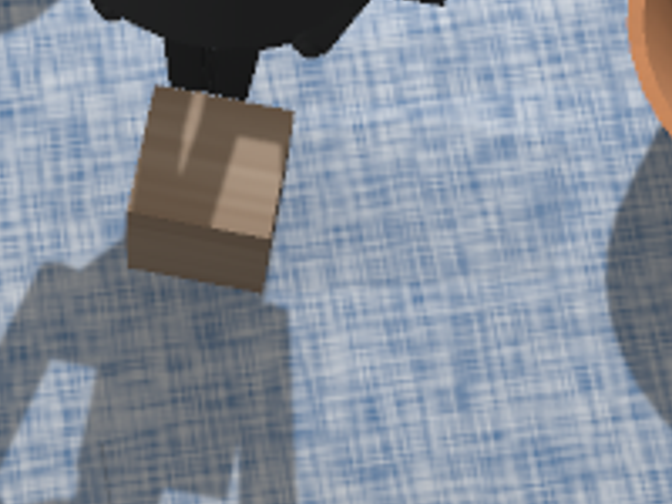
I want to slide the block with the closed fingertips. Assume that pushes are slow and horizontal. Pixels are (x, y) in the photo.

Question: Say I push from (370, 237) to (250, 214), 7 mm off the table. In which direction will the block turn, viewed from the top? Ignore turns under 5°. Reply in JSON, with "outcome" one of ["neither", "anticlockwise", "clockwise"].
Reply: {"outcome": "neither"}
